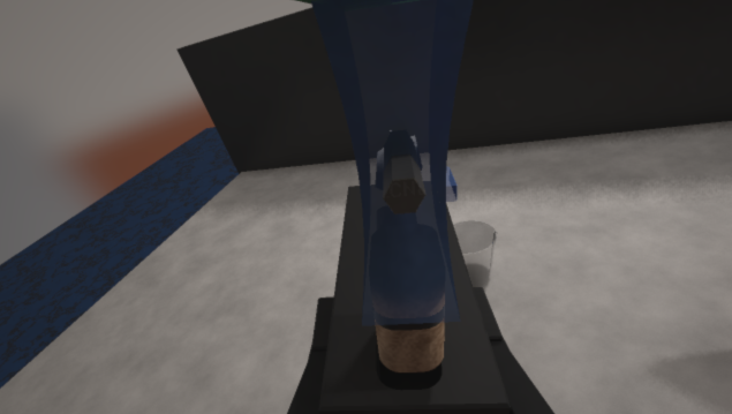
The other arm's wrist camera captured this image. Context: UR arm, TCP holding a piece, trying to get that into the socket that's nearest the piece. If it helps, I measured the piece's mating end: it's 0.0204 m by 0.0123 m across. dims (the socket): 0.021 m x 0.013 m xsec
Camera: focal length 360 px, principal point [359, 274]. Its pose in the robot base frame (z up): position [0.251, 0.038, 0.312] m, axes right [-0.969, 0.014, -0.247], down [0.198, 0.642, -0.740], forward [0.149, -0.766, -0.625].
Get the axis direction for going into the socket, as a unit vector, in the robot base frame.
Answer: [0.16, 0.02, -0.99]
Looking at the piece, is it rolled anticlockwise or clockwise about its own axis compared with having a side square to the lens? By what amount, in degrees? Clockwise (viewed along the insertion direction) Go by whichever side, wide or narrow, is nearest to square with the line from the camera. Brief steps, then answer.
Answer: Across its tip, its midline runs from [381, 336] to [438, 333]
Square to the camera, that would run from [381, 336] to [438, 334]
So it's rolled about 1° anticlockwise
Answer: anticlockwise, 1 degree
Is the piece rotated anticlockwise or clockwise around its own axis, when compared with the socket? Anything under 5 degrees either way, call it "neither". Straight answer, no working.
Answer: neither
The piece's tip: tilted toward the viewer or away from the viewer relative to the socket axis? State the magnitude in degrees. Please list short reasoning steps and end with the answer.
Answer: If it were straight, the piece would be seen about 41° from end-on
It's seen about 45° from end-on
Its back end leans 45 - 41 = 4° away from the viewer, so its tip points toward the viewer
Answer: toward, 4 degrees
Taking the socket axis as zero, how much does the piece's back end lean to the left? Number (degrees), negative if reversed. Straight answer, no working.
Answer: 2
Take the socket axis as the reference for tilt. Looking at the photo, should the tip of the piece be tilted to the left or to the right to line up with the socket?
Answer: To the left.
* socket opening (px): [407, 346]
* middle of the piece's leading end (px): [409, 335]
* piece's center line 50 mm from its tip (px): [394, 53]
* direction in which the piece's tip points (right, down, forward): [0.12, 0.82, 0.57]
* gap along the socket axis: 3.0 mm
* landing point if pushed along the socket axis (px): [409, 344]
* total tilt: 5 degrees
